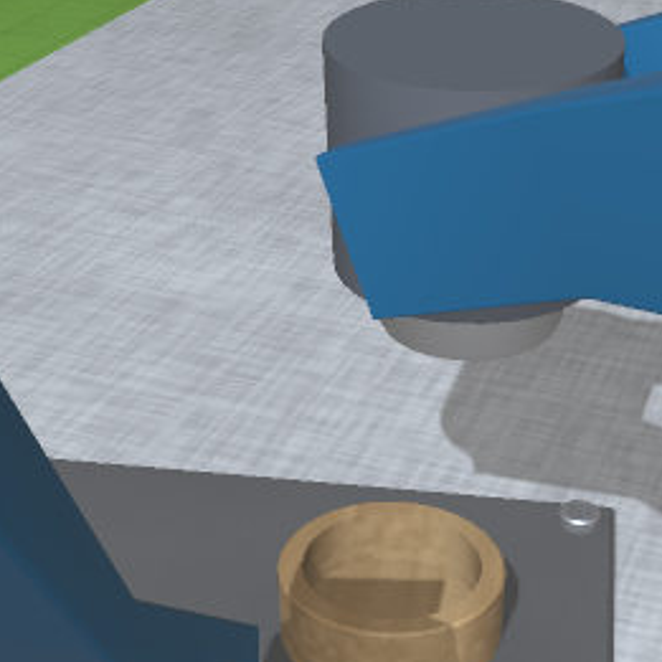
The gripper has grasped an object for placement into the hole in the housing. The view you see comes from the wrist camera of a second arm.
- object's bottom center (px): (469, 316)
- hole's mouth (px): (392, 563)
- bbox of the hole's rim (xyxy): [302, 512, 481, 619]
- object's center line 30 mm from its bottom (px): (473, 68)
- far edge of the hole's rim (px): (395, 512)
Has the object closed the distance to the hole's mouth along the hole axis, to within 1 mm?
no
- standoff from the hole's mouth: 30 mm
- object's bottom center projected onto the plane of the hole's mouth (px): (458, 518)
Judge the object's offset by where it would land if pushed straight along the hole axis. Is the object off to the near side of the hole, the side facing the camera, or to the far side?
far
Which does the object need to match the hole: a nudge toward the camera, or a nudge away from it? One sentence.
It needs a nudge toward the camera.
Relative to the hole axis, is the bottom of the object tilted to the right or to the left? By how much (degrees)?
right, 2 degrees
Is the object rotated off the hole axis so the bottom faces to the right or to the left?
right
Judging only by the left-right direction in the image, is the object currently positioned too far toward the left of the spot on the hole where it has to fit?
No
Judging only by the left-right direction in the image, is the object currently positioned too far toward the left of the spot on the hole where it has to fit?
No
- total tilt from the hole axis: 3 degrees
